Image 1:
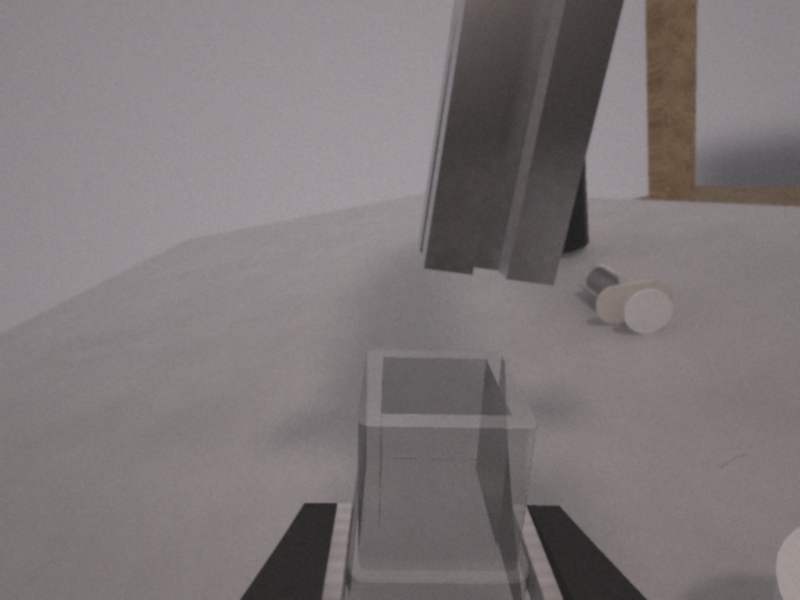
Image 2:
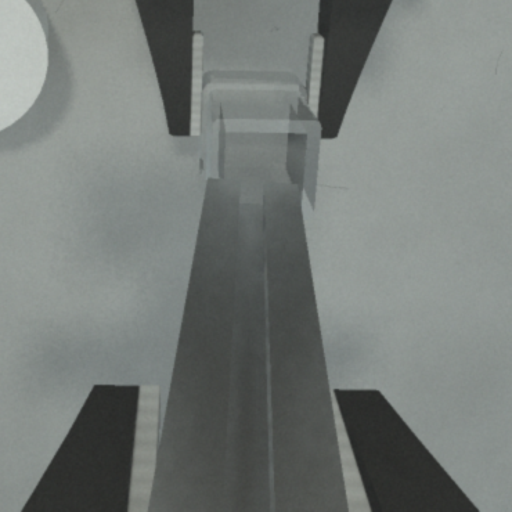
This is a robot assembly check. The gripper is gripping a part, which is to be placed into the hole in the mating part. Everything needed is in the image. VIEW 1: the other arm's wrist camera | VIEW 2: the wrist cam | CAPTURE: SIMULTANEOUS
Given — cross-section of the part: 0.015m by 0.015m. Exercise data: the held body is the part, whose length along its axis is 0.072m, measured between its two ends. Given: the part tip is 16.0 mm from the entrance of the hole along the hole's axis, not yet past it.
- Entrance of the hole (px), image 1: (440, 382)
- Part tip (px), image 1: (477, 262)
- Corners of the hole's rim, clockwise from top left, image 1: (383, 357), (486, 358), (512, 415), (380, 413)
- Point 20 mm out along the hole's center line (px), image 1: (448, 234)
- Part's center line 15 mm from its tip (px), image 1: (501, 140)
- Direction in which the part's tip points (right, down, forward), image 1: [-0.13, 0.95, 0.30]
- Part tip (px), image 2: (249, 221)
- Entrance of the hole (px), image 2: (264, 170)
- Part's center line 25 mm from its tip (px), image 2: (248, 311)
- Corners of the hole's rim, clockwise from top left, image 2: (225, 131), (307, 133), (301, 207), (222, 206)
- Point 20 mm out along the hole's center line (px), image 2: (279, 218)
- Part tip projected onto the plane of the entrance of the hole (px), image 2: (241, 182)
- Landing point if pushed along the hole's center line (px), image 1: (468, 374)

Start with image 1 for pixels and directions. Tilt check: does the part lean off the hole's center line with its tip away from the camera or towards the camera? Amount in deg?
1 degree towards

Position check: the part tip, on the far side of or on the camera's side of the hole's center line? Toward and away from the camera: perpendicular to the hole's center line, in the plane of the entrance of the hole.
Far side

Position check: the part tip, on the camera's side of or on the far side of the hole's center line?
Far side

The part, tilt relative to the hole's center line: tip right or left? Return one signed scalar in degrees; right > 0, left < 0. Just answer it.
-6
